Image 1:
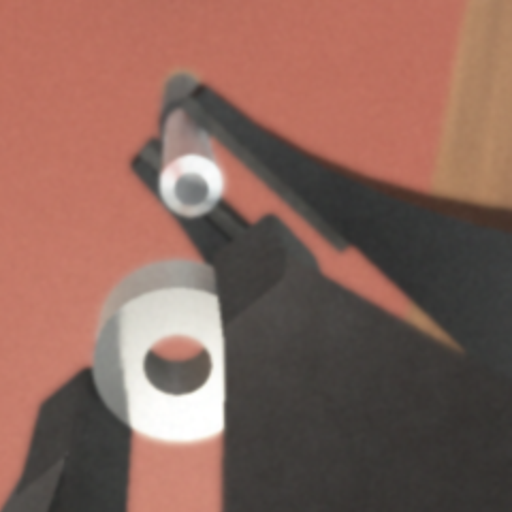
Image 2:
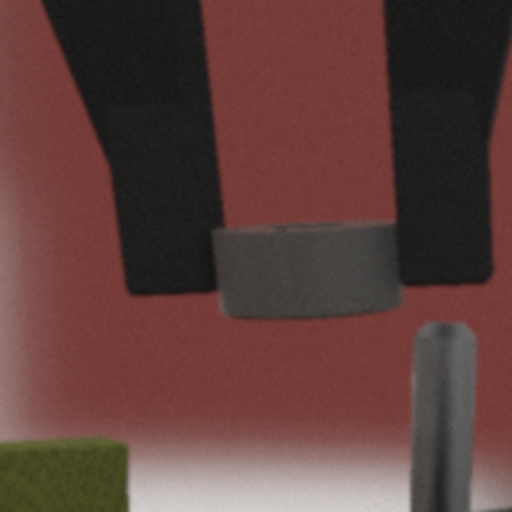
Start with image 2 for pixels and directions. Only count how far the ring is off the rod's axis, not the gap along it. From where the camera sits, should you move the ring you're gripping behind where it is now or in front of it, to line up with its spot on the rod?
Behind

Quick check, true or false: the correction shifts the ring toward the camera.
False

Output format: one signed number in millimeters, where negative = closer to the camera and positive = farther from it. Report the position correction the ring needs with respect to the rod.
8

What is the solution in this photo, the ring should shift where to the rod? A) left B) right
B

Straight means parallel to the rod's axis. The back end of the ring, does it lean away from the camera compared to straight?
No

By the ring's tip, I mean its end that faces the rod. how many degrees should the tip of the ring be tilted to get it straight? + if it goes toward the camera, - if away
+5.0°

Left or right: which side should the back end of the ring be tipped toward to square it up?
Right
